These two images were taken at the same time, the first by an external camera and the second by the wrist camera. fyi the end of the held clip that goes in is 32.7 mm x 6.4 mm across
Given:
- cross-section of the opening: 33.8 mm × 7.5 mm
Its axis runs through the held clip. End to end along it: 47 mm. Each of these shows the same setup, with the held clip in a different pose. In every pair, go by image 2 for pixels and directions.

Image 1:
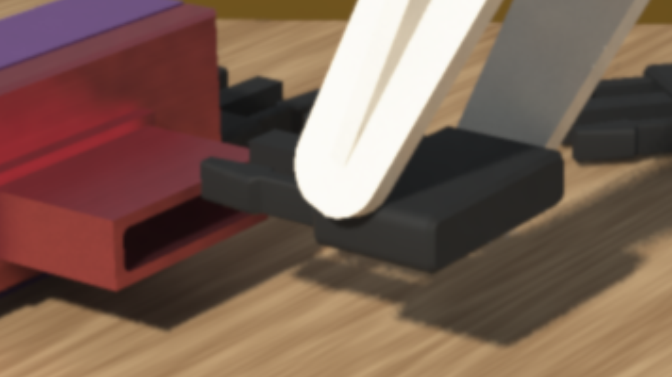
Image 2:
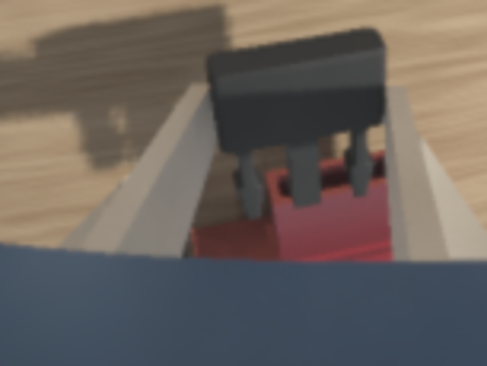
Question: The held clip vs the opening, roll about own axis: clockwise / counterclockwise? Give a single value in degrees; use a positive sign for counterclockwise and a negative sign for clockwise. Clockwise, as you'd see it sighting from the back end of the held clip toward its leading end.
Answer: 1.2
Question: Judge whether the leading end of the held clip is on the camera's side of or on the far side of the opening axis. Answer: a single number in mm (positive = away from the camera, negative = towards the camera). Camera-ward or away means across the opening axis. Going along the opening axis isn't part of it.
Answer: -10.8
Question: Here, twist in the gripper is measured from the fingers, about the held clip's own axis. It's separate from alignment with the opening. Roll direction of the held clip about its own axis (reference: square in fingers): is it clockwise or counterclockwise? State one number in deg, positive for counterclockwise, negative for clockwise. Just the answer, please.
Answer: 15.4
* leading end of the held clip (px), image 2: (305, 198)
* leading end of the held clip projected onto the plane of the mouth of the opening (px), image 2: (306, 210)

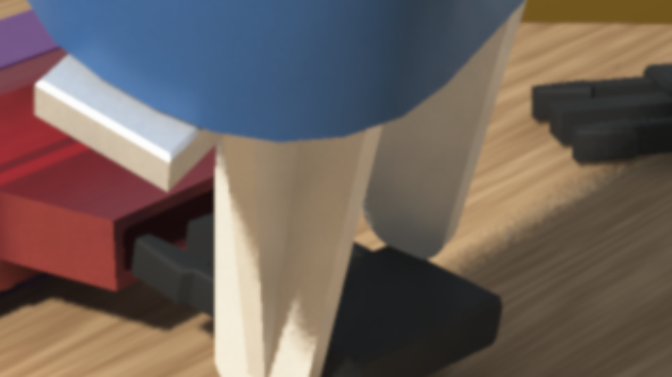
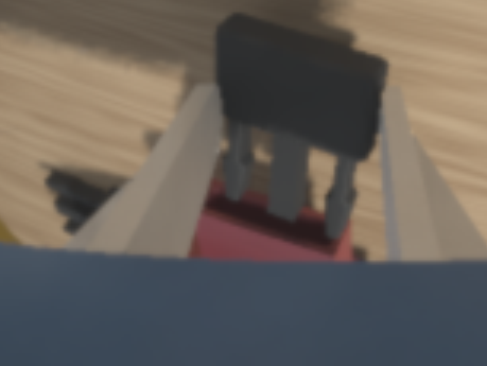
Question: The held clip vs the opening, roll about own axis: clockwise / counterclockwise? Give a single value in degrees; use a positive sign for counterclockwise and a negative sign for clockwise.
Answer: -2.4
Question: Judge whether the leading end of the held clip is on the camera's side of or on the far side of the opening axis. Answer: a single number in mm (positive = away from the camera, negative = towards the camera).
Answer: -2.5
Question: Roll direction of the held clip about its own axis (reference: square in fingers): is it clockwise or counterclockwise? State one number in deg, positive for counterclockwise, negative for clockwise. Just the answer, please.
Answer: -22.0
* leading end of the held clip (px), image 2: (286, 210)
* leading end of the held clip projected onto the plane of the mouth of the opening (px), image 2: (287, 222)

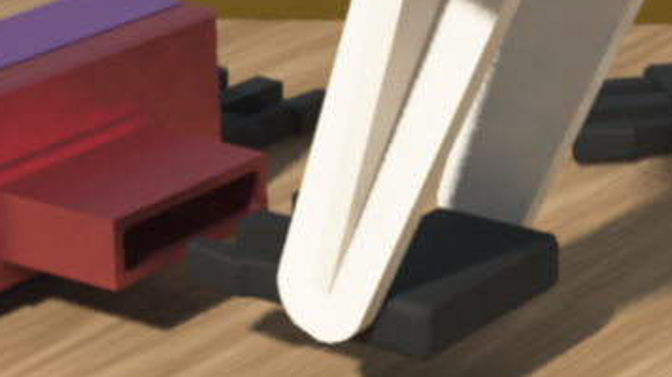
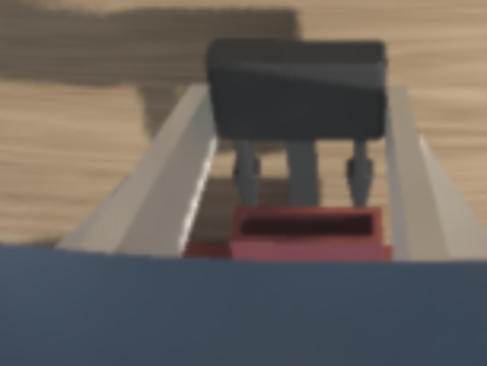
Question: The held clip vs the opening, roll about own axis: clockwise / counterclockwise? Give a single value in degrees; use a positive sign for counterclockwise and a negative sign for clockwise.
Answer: 0.0
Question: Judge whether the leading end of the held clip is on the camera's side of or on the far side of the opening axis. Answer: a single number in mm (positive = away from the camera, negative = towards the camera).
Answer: 0.0
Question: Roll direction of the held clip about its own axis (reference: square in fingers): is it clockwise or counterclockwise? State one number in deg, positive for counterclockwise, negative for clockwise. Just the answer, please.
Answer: 0.0
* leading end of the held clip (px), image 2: (305, 198)
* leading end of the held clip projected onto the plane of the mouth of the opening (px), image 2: (307, 224)

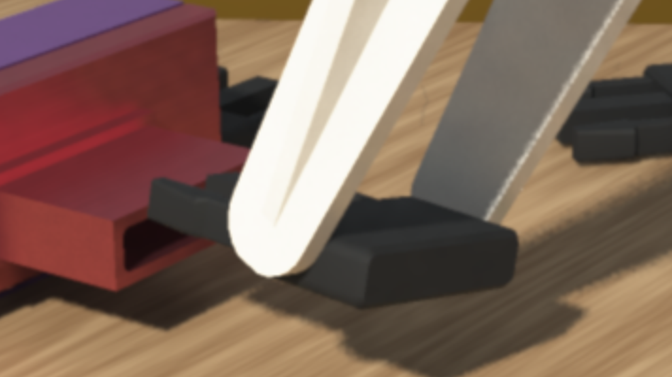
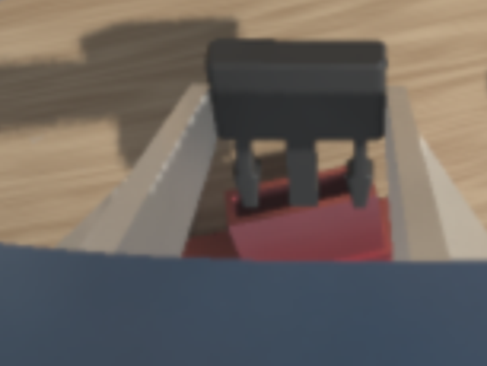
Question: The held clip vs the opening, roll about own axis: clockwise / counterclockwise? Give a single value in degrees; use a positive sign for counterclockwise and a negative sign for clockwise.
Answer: -11.8
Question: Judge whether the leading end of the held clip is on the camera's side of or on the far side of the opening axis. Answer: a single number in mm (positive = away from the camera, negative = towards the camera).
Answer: -6.4
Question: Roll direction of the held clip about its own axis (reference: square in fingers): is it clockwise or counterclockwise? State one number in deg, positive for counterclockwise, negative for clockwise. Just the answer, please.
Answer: 0.0
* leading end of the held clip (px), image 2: (305, 198)
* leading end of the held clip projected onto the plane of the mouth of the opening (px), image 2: (308, 212)

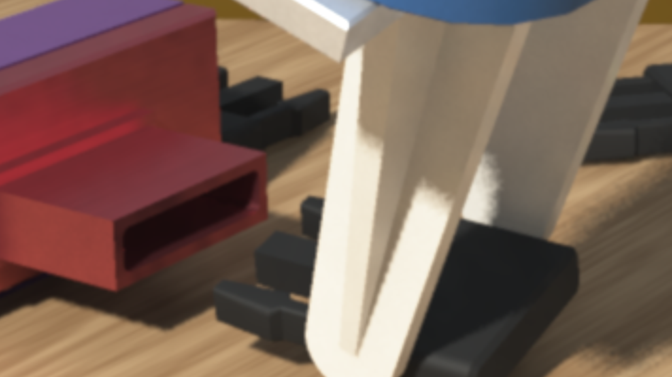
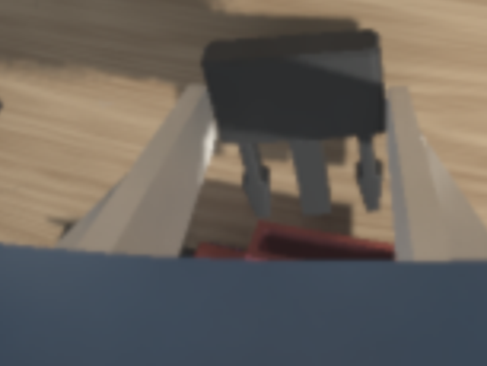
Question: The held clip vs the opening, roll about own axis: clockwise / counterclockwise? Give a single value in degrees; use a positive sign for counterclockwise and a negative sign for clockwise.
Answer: 12.0
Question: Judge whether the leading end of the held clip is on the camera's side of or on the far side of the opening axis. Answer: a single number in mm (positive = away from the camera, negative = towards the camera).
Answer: 5.2
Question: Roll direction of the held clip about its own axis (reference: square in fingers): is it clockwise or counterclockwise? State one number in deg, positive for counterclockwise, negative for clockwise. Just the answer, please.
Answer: -0.3
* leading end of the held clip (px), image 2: (317, 205)
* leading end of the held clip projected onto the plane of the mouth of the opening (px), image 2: (319, 234)
